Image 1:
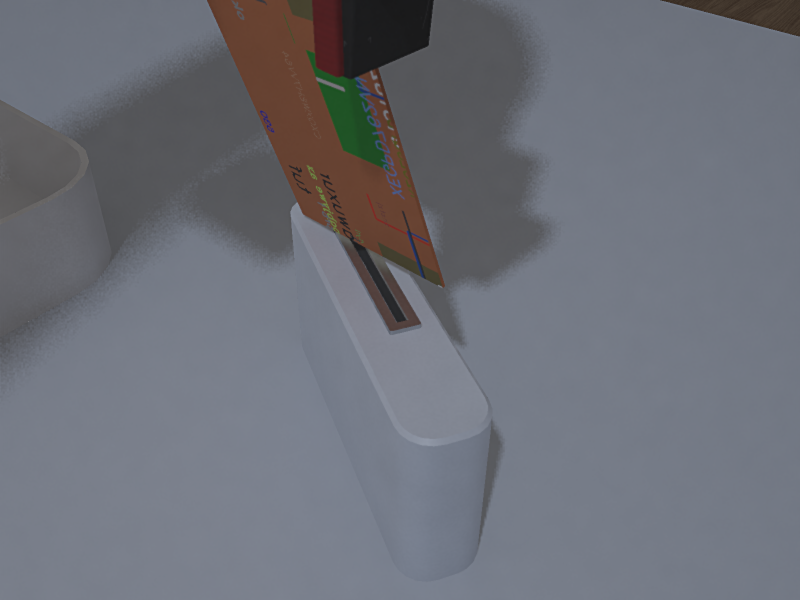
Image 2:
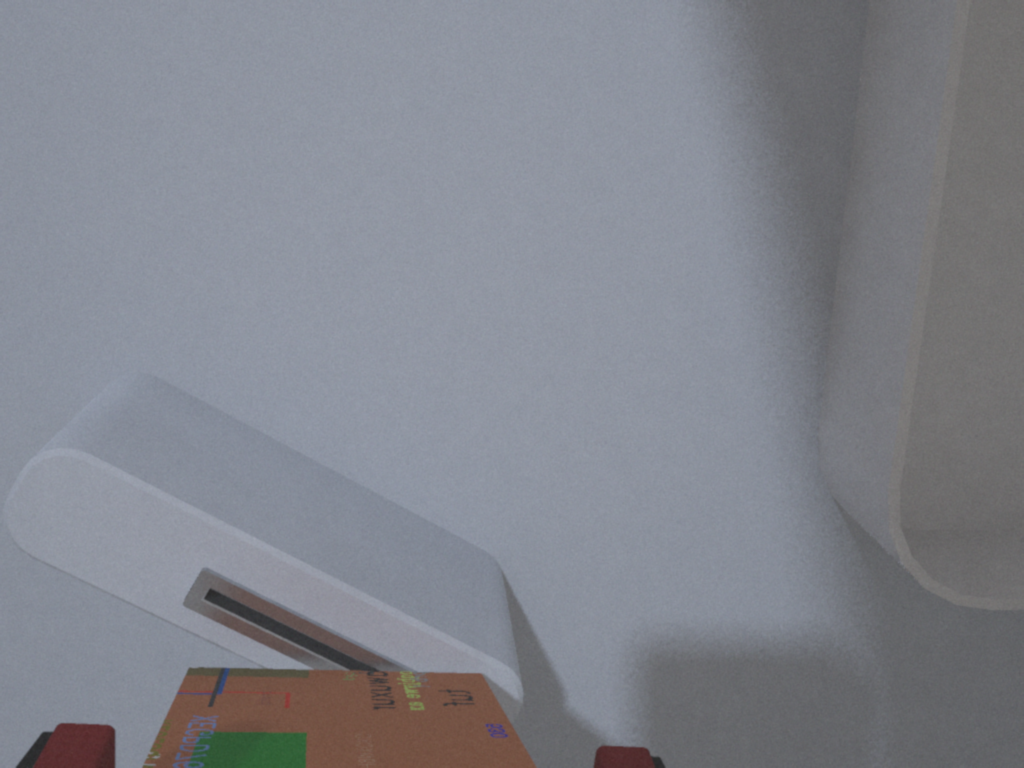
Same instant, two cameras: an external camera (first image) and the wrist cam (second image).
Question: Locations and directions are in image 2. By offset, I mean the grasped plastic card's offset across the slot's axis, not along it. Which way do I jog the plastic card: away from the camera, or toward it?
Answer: toward
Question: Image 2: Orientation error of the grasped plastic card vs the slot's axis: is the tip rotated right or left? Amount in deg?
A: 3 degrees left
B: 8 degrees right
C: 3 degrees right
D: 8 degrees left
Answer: A
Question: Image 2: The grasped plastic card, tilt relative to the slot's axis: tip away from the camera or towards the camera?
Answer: away
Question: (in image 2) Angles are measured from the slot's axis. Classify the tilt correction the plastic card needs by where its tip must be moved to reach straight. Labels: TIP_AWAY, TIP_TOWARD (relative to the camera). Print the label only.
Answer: TIP_TOWARD
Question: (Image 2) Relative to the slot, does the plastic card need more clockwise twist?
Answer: Yes.
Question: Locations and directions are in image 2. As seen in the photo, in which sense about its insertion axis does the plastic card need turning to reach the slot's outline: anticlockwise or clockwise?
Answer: clockwise
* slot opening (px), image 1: [365, 256]
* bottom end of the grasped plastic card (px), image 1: [369, 248]
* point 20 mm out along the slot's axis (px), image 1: [364, 193]
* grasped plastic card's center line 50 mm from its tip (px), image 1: [311, 97]
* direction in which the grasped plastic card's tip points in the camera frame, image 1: [0.24, 0.64, 0.73]
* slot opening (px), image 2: [340, 659]
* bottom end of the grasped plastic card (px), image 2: [338, 672]
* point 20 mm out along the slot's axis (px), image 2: [332, 721]
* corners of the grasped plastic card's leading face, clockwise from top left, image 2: [197, 666], [474, 672], [473, 677], [196, 671]
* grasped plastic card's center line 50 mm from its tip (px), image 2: [346, 766]
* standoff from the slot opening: 2.0 mm
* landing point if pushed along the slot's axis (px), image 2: [339, 666]
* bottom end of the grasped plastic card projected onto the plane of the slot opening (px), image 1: [369, 254]
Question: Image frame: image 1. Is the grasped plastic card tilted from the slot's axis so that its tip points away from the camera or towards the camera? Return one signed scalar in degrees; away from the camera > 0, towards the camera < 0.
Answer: 9
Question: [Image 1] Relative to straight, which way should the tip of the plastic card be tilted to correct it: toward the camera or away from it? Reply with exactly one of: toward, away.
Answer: toward
